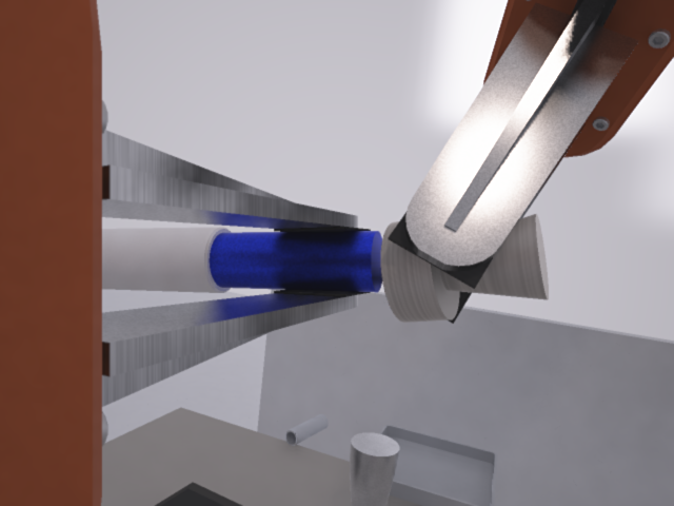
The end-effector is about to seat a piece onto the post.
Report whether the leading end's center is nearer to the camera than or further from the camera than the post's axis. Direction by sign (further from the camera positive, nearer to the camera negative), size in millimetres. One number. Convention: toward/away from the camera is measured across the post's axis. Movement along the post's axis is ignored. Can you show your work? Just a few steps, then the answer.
Leading end at (400, 271), post at (378, 261)
Gap along the axis ≈ 6.0 mm
Pushed straight on, it lands at (377, 271)
Its miss has a component of 0.4 px nearer to the camera
Scale that way ≈ 0.8 px/mm
Offset = 0.4 / 0.8 = 0.5 mm
So: -0.5
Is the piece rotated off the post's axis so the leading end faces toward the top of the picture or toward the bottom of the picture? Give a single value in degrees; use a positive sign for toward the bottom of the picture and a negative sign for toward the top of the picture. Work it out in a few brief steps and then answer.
Leading end at (400, 271)
30 mm back along its center line: (521, 258)
If it were straight, that would be at (522, 273)
The difference has a component of 14.9 px toward the top of the picture
At about 4.2 px/mm, that's 14.9 / 4.2 = 3.5 mm
Its rear end leans asin(3.5 / 30) = 7° that way, so its leading end points toward the bottom of the picture
So: 7
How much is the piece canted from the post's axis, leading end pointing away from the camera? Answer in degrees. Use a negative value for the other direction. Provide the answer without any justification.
11
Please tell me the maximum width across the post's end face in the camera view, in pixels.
61 px
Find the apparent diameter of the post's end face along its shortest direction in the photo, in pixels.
13 px
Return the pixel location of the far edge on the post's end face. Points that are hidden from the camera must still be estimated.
(384, 261)
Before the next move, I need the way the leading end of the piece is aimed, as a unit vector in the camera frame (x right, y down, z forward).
[-0.88, 0.12, 0.46]
